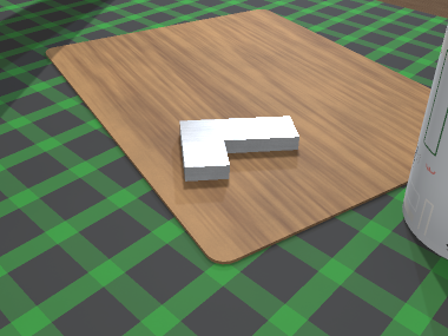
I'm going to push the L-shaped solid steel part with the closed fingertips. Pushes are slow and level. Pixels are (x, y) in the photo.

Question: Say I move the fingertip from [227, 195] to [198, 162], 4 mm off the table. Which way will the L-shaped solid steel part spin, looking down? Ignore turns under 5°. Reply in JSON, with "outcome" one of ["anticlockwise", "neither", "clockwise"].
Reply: {"outcome": "clockwise"}
